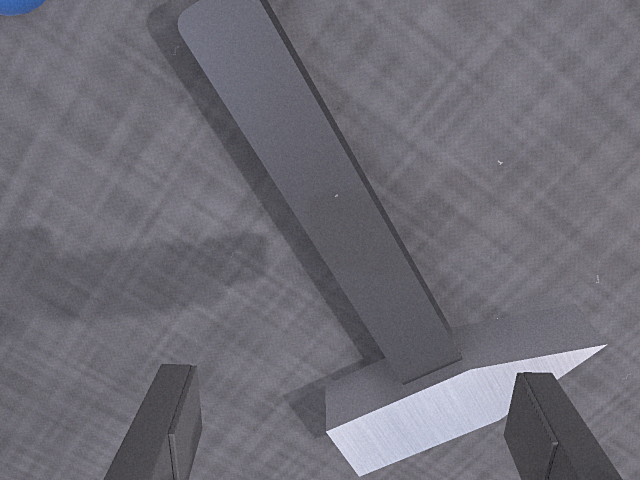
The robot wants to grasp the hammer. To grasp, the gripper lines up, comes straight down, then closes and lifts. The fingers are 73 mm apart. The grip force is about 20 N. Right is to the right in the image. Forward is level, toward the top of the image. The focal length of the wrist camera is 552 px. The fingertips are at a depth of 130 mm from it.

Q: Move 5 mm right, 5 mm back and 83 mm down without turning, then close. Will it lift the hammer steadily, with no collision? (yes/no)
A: no
